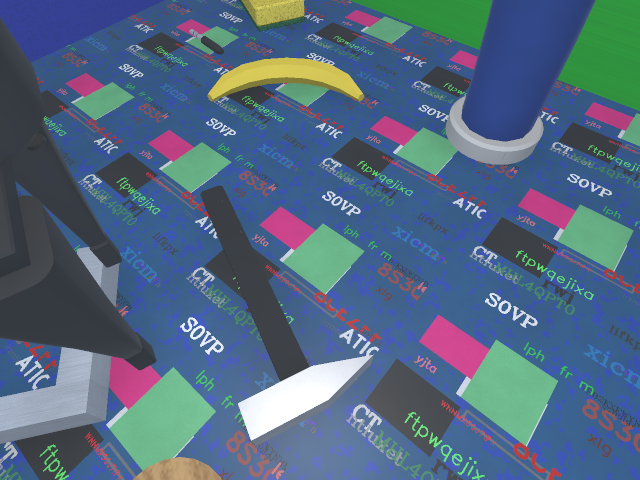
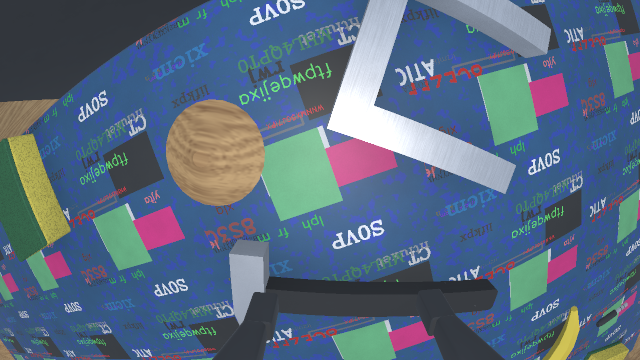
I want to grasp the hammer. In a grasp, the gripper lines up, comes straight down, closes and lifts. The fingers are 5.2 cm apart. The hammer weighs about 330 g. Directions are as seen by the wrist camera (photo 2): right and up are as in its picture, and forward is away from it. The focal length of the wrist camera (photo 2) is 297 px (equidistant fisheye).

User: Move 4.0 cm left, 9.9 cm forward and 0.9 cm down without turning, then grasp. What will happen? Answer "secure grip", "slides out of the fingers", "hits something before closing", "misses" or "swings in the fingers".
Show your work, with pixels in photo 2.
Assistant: Open fingertips: (241, 255) and (314, 257)
Their height above the table: 0.6 cm
Way in: a finger hits the hammer at (235, 271).
Answer: hits something before closing

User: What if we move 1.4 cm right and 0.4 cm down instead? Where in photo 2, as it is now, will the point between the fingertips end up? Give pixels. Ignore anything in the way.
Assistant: (385, 310)

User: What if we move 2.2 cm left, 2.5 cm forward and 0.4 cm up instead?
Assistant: (294, 271)

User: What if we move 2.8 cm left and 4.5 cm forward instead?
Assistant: (287, 267)

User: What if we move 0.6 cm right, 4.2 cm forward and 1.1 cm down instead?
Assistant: (352, 289)
